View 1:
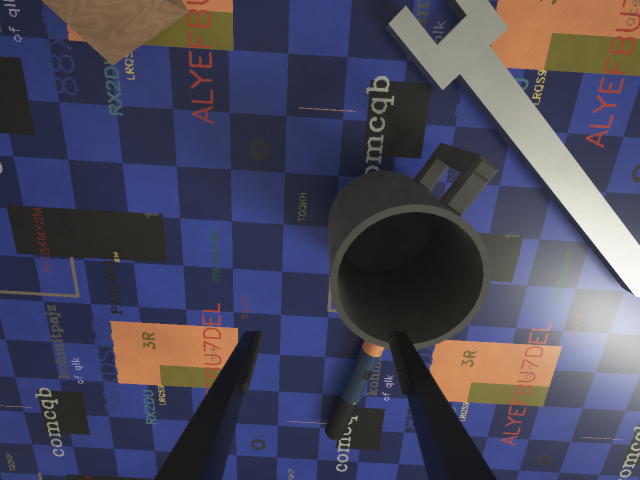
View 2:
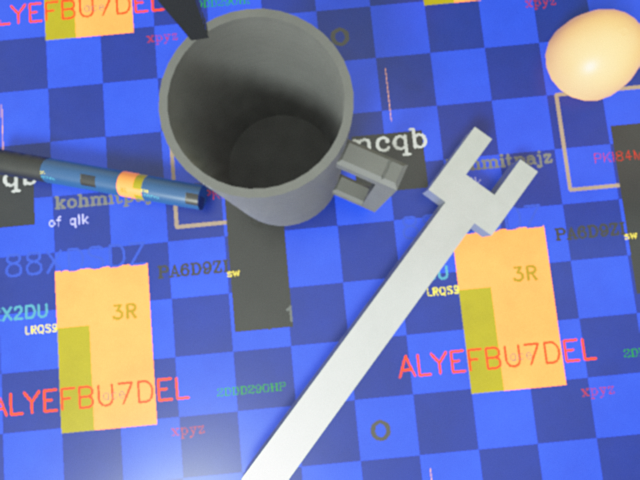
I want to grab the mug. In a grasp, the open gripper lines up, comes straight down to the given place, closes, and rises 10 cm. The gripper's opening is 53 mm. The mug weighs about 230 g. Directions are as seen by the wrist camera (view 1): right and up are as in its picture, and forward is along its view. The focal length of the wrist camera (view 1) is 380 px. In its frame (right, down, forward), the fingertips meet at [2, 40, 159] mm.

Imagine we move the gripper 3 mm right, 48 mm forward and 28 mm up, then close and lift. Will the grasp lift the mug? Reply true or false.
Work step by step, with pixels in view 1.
Open fingertips: [279, 261] and [376, 261]
Their height above the table: 70 mm
Way in: clear.
The fingers overlap it by 26 mm from their tips.
Width at the pads: 3 mm
Once gripped, the pads press on it head-on.
Weight: about 230 g
Center of mass: [396, 235], 40 mm horizontally from the middle of where it's gripped
The pads can hold that.
Answer: true

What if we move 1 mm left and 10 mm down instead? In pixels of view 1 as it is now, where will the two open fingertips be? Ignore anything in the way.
[259, 358] and [385, 359]

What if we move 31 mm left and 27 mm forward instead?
[207, 321] and [315, 321]

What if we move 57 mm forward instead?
[277, 310] and [370, 310]

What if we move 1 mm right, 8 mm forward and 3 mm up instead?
[266, 324] and [387, 324]
